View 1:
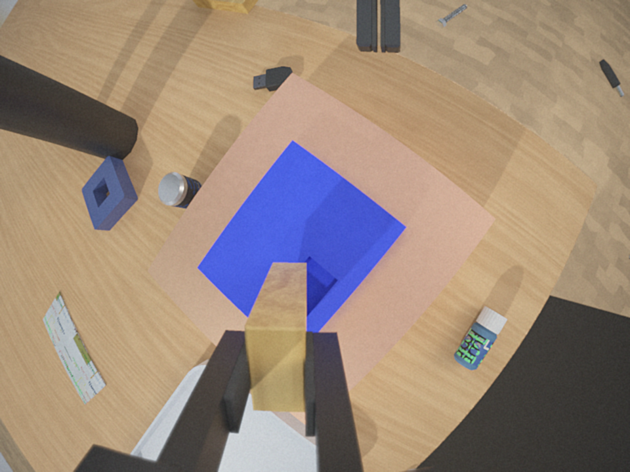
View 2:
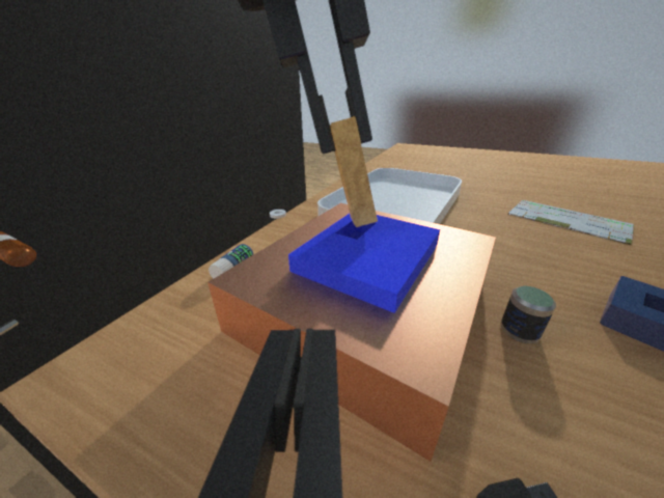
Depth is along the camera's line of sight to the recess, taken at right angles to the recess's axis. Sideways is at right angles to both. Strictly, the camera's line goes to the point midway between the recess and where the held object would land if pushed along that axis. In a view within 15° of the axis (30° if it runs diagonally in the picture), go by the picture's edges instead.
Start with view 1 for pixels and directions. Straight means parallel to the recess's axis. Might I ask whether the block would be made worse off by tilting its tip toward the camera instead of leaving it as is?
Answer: No
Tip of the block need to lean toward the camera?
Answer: Yes
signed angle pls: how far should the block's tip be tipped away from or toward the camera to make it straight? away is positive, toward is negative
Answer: -6°
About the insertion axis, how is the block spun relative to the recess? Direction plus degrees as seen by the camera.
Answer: CCW 38°
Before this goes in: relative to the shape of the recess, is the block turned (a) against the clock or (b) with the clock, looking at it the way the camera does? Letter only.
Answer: a
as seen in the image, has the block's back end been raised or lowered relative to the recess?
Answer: it's been lowered.
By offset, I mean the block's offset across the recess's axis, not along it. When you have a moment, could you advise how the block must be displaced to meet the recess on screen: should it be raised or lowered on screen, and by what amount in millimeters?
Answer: Lowered, 3.5 mm
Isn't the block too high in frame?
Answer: Yes
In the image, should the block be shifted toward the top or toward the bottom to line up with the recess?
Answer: Toward the bottom
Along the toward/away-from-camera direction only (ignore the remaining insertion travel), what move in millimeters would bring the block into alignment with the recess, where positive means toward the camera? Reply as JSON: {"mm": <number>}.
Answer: {"mm": 4.0}
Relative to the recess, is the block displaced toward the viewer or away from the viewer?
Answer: Away from the viewer
